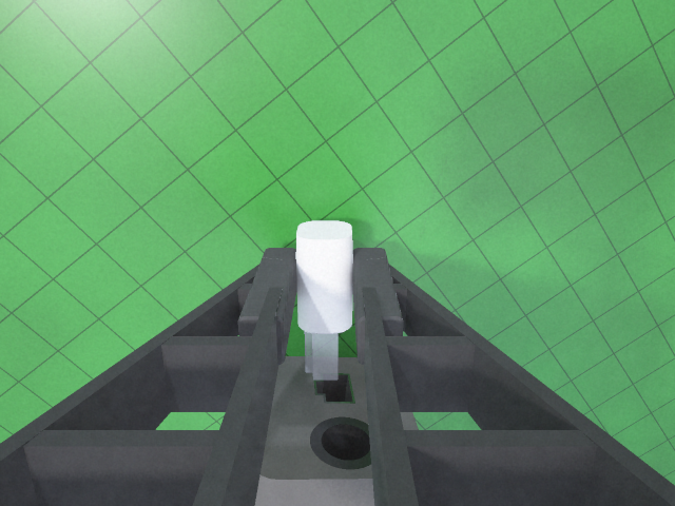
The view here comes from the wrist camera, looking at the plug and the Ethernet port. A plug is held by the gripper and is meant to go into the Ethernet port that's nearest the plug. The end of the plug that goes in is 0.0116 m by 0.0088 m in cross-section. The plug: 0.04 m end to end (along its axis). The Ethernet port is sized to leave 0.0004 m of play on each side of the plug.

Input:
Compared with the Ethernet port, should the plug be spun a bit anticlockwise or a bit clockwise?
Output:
anticlockwise
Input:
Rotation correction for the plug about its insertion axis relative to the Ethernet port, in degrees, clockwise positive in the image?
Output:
-6
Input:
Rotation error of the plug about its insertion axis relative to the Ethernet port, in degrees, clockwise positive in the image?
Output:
+6
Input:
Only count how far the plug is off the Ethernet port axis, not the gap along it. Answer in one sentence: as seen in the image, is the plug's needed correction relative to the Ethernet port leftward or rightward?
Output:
Its needed correction is rightward.
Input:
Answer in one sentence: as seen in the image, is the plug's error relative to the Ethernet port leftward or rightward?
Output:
Its error is leftward.
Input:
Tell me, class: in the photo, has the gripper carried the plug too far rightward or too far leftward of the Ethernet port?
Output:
It has carried it too far leftward.
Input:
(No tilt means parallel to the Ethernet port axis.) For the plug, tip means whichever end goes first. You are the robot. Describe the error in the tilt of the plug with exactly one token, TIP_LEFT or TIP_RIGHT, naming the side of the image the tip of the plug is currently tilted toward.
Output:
TIP_RIGHT
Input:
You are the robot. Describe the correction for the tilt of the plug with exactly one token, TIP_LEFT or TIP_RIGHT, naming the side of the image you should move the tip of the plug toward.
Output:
TIP_LEFT
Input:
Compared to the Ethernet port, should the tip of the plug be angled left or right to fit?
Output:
Left.
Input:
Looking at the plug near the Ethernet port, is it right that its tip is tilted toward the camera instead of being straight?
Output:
Yes
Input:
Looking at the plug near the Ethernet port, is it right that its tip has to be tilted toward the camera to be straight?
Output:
No
